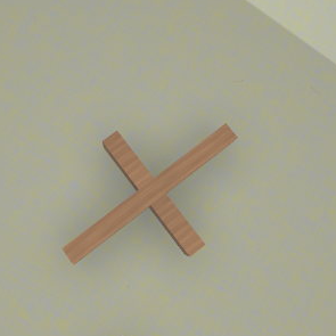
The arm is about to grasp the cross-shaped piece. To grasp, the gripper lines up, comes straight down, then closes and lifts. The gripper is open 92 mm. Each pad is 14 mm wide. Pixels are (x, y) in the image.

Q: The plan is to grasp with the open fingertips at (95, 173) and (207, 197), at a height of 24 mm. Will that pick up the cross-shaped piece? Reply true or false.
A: true
